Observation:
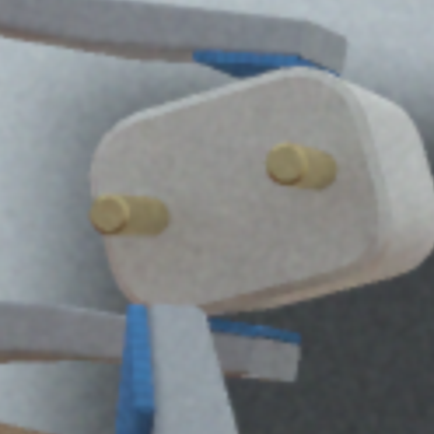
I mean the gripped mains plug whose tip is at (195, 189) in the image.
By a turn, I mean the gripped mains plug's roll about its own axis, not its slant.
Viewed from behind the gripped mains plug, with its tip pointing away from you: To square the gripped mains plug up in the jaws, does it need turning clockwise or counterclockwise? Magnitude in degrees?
Counterclockwise, 24°
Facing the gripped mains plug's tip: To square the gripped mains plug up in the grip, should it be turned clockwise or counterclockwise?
Clockwise
